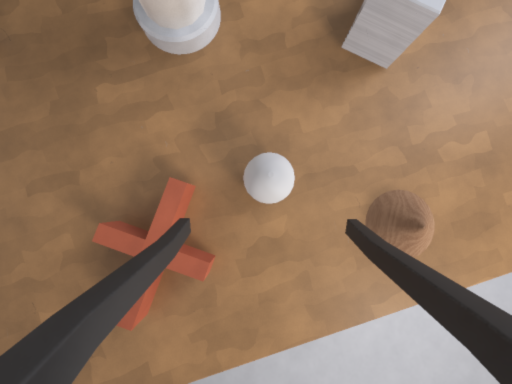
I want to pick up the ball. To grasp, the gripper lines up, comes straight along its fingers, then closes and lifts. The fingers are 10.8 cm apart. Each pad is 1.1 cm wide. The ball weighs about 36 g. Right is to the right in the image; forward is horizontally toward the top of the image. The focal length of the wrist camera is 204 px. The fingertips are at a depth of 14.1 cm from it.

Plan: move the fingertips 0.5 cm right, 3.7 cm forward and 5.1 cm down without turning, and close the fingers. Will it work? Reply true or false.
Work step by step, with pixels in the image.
Open fingertips: [213, 180] and [326, 181]
Their height above the table: 2.6 cm
Way in: clear.
The fingers overlap it by 2.2 cm from their tips.
Width at the pads: 4.8 cm
Once gripped, the pads press on it about 10° from head-on.
Weight: about 36 g
Center of mass: [268, 178]
The pads can hold that.
Answer: true

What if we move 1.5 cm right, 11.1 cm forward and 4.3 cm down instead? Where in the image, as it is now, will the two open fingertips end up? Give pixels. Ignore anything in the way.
[223, 101] and [338, 102]

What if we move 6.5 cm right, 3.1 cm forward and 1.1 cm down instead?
[282, 182] and [423, 184]
